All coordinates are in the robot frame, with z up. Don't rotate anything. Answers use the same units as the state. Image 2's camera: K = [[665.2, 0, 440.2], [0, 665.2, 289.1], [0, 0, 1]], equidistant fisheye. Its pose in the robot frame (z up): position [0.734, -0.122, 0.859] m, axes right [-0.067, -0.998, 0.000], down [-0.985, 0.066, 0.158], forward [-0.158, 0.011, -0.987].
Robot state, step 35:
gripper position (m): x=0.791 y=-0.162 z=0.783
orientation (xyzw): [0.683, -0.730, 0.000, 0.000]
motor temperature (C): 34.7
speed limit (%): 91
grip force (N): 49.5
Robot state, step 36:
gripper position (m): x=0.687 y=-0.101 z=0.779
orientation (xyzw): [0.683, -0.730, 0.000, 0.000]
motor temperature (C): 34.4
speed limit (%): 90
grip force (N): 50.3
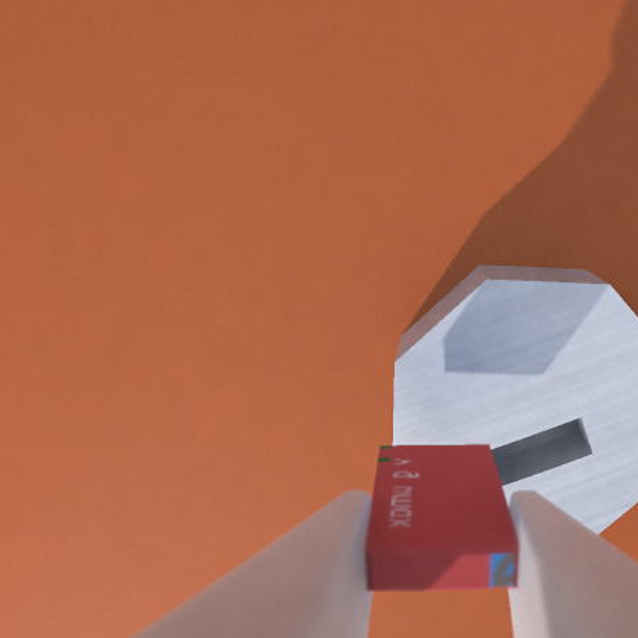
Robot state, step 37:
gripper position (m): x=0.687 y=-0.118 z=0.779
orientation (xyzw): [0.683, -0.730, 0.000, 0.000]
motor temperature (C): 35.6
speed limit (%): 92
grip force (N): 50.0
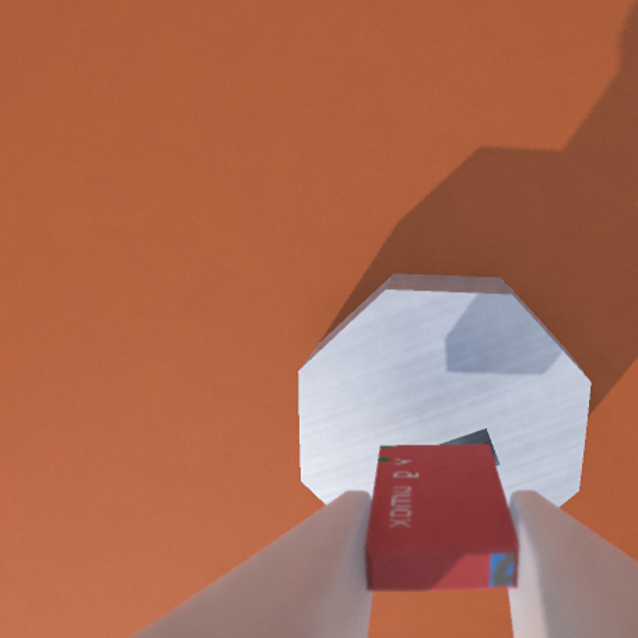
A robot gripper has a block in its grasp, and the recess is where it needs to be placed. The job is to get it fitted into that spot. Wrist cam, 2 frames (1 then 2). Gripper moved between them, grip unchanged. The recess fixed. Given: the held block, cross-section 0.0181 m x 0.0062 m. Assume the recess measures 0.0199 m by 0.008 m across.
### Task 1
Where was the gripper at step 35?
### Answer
x=0.791 y=-0.162 z=0.783

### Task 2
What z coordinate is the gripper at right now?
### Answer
0.779

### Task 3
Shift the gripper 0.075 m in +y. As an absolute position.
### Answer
x=0.687 y=-0.043 z=0.779

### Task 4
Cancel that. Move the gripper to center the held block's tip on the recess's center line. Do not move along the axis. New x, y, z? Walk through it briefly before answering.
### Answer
Now at x=0.687 y=-0.118 z=0.779
Move by x=-0.006 y=-0.001 z=0.000
x: 0.687 - 0.006 = 0.681
y: -0.118 - 0.001 = -0.119
z: 0.779 + 0.000 = 0.779
So: x=0.681 y=-0.119 z=0.779
